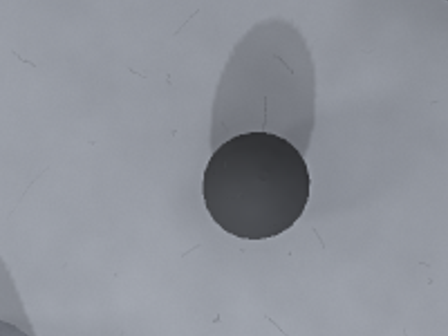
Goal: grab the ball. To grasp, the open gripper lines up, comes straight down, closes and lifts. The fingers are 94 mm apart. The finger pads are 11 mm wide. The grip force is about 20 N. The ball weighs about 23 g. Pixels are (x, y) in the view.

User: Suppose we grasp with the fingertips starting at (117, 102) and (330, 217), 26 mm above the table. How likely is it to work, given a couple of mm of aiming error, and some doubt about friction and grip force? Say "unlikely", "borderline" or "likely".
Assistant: borderline
